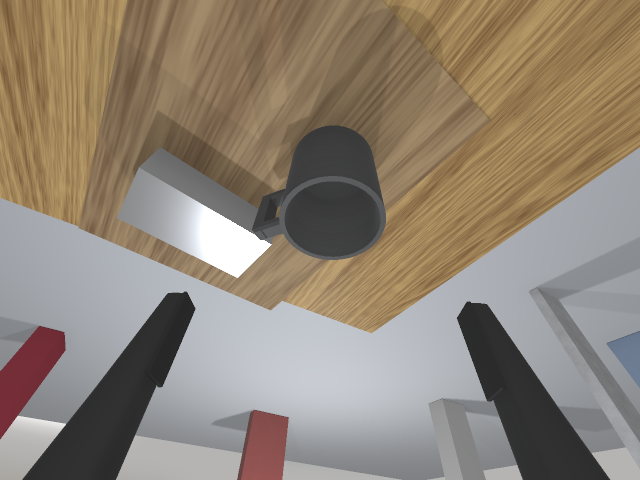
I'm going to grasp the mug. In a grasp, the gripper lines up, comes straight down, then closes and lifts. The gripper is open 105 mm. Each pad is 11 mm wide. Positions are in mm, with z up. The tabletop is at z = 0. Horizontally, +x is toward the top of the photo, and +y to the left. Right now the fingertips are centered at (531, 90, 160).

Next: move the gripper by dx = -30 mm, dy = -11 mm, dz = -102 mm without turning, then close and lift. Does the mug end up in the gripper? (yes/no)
yes

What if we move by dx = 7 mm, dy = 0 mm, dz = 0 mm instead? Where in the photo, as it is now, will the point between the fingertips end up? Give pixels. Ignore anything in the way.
(326, 293)

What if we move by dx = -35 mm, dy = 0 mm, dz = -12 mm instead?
(324, 325)
